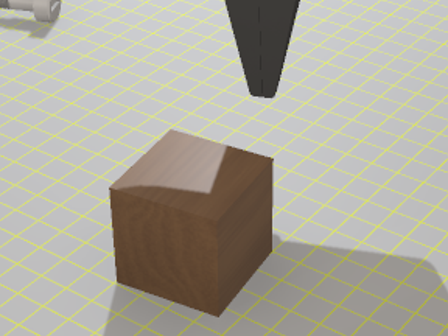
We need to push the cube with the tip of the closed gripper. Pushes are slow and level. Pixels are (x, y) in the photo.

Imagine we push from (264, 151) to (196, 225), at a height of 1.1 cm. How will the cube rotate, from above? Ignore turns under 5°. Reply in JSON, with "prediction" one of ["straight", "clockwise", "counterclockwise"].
{"prediction": "counterclockwise"}
